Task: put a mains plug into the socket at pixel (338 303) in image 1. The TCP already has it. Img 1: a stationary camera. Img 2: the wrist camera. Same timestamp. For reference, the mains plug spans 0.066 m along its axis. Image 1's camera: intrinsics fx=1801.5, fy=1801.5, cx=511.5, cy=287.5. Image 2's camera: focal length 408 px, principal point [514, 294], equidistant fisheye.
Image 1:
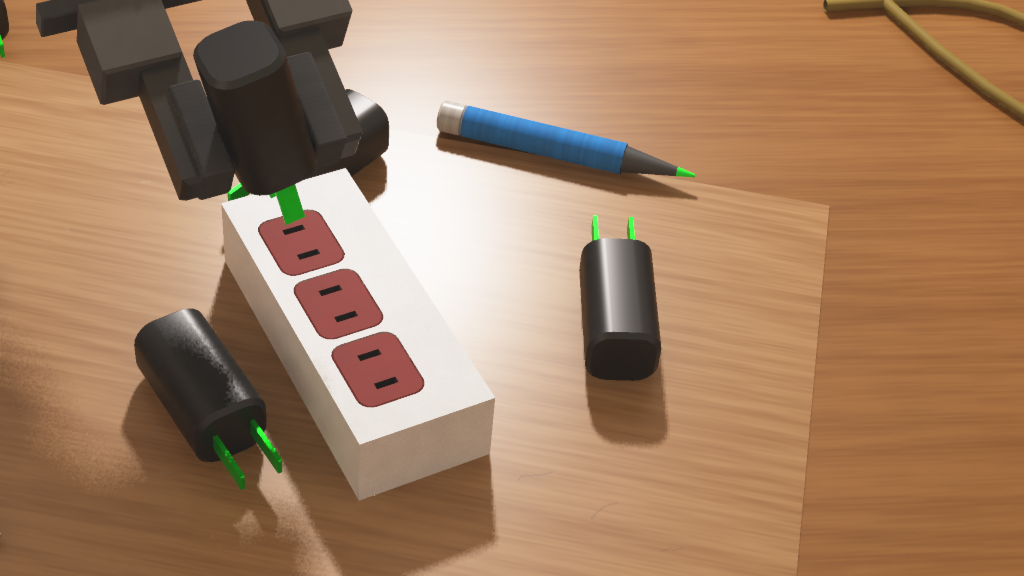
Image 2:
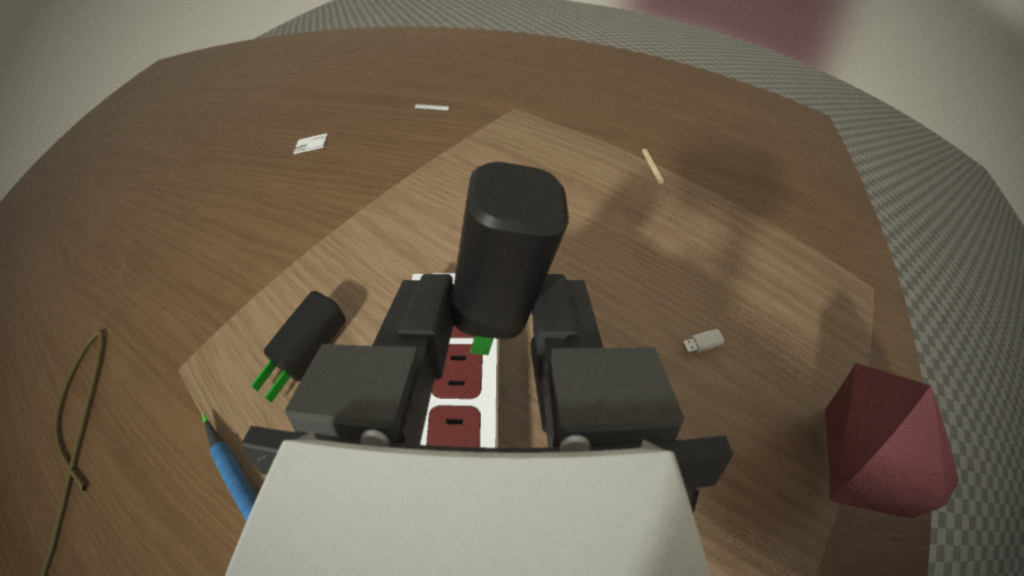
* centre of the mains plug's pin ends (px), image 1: [287, 206]
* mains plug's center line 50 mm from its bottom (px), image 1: [250, 91]
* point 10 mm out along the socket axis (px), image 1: [338, 281]
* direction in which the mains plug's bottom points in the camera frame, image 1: [0.11, 0.62, 0.77]
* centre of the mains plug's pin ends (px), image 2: [480, 337]
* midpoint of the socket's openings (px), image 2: [457, 370]
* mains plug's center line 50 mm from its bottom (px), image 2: [507, 238]
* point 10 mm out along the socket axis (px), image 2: [454, 360]
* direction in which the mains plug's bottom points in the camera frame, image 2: [-0.20, 0.59, 0.78]
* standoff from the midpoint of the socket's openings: 41.3 mm
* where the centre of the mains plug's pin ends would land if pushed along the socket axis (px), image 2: [487, 385]
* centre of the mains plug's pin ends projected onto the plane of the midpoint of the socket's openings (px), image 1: [290, 300]

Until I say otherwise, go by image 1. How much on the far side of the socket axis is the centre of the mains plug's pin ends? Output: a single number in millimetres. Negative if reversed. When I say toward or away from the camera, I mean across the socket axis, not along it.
1.5

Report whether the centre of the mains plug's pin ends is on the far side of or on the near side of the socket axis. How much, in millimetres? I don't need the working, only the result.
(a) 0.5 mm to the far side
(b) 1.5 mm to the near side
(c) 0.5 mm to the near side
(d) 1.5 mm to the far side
d

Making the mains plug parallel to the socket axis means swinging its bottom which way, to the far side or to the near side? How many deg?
near side, 5°

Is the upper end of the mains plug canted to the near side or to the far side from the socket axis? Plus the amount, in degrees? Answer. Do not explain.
near side, 5°

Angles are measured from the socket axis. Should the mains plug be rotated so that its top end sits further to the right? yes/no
yes

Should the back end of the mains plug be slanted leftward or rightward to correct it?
It should be slanted rightward.

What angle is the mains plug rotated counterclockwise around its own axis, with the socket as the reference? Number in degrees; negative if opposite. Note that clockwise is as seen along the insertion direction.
-1

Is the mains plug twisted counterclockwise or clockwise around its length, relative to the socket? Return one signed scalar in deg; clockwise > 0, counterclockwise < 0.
1
